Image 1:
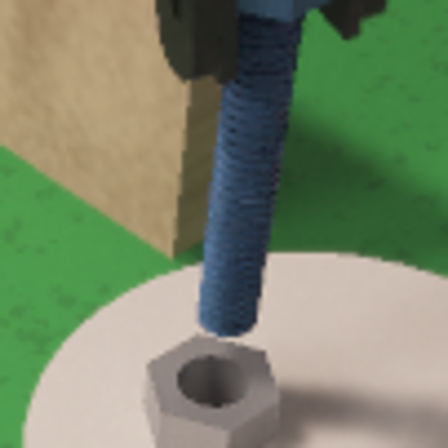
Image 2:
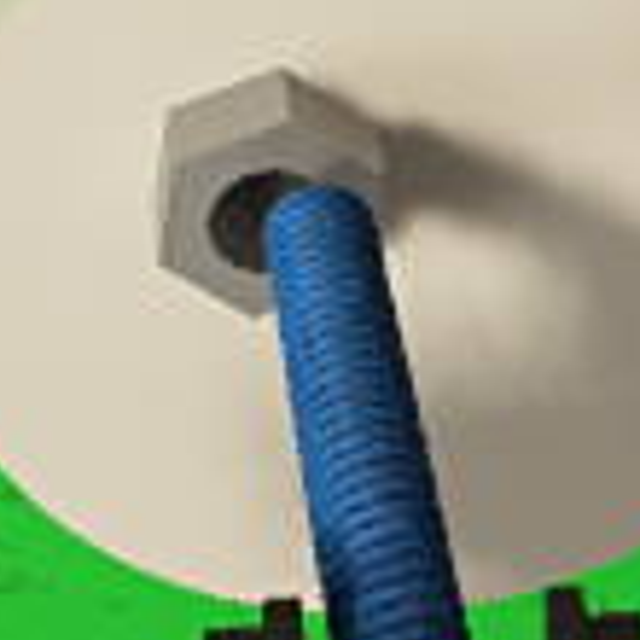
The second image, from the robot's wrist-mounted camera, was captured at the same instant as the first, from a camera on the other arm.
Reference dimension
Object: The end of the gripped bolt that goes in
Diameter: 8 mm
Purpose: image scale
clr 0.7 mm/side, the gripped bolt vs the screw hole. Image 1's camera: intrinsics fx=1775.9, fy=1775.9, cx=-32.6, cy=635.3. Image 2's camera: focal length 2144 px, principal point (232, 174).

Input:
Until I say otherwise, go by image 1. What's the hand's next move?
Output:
Shift the gripped bolt 0.6 mm to the left and 4.9 mm nearer to the camera. Then slide it straight in.
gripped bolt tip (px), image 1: (226, 318)
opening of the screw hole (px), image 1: (213, 381)
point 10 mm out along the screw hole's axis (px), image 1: (221, 322)
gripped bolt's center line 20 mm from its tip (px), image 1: (244, 191)
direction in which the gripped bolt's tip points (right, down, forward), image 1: [0.01, 0.61, 0.79]
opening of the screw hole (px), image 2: (271, 222)
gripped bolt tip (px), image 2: (319, 227)
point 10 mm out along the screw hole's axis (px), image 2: (284, 307)
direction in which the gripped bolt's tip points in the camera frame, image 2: [-0.08, -0.57, 0.82]
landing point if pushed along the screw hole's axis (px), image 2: (309, 175)
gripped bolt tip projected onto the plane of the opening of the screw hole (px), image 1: (221, 355)
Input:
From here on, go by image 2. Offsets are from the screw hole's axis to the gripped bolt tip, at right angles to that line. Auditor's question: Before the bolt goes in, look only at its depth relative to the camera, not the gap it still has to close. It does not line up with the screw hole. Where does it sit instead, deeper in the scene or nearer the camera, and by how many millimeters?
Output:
Nearer the camera, 3.7 mm
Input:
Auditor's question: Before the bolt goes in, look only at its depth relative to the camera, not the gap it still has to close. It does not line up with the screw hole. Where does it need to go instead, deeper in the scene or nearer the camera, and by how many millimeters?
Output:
Deeper in the scene, 3.7 mm
